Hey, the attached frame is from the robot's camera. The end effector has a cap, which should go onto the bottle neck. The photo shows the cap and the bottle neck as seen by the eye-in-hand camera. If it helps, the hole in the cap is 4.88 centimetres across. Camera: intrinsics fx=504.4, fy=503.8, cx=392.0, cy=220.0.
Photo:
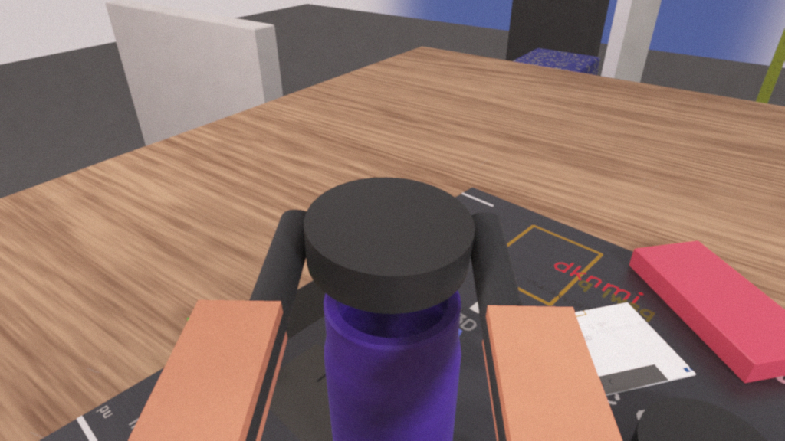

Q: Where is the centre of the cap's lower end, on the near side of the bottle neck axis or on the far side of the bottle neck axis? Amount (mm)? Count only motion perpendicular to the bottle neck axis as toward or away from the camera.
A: 0.8 mm to the far side
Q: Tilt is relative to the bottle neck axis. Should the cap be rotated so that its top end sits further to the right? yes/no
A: no
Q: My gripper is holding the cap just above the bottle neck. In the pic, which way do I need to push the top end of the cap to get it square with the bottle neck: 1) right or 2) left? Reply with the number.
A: 2
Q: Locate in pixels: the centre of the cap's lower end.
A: (387, 256)
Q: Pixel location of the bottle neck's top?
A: (392, 297)
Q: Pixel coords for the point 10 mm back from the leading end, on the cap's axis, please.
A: (389, 231)
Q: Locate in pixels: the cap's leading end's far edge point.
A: (388, 211)
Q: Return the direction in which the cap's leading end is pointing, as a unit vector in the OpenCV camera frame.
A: [-0.05, 0.82, 0.57]
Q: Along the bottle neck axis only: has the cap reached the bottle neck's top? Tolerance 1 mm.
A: no
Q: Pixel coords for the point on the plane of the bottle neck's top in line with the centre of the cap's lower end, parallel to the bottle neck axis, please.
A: (388, 295)
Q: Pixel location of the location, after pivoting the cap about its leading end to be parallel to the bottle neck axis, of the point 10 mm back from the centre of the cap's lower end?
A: (387, 230)
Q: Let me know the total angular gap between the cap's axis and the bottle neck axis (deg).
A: 3.9
